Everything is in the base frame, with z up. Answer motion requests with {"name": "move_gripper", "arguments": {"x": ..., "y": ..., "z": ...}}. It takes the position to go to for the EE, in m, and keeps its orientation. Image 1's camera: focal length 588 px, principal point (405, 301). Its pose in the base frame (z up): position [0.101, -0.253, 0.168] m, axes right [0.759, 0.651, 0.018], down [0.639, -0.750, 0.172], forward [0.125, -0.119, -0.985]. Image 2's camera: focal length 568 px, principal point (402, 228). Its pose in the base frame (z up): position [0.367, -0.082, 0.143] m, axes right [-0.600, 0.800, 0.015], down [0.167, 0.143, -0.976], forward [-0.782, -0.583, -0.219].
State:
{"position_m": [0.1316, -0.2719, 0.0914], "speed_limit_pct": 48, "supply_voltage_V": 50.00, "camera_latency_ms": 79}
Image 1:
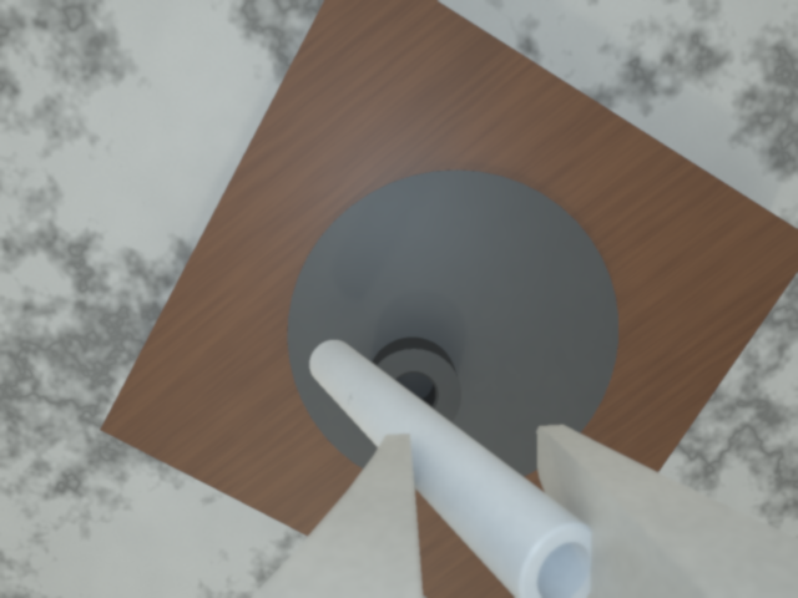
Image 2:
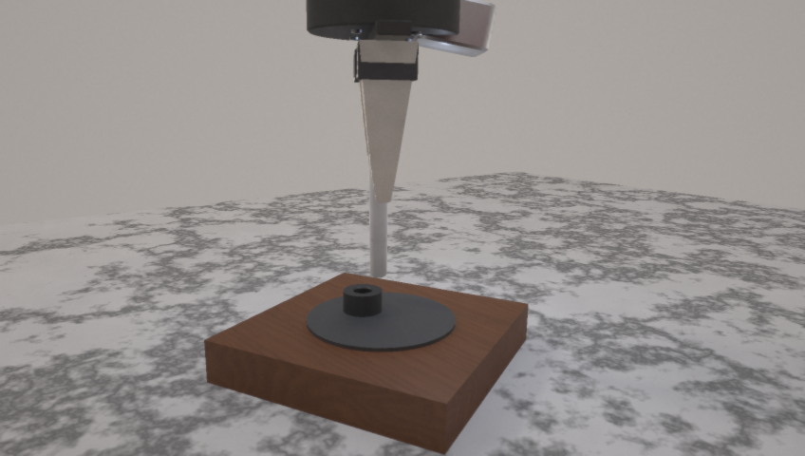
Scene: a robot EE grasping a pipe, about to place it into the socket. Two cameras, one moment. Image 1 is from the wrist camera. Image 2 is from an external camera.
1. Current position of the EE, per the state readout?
[0.1316, -0.2719, 0.0914]
